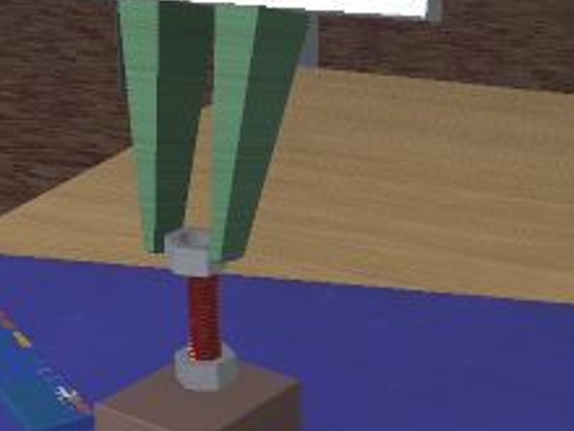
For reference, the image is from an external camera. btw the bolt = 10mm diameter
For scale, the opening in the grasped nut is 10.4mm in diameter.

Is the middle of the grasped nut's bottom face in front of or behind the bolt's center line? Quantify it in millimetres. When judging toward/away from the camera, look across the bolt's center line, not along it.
in front, 3 mm

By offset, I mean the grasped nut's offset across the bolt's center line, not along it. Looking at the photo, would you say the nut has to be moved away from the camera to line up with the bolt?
Yes

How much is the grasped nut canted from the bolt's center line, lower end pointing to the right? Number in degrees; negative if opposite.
-4

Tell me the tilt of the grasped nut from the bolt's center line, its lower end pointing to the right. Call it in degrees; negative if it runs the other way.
-4

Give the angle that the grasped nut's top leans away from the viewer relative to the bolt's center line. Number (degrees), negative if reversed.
-2

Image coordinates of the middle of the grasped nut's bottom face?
(195, 265)

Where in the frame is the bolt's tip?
(202, 277)

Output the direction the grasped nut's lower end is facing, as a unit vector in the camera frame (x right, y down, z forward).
[-0.03, 0.91, 0.41]

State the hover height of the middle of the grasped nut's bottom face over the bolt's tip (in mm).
5 mm

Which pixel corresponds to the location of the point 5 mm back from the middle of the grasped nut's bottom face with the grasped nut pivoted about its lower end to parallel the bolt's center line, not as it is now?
(194, 249)

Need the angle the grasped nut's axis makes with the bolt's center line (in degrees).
4 degrees
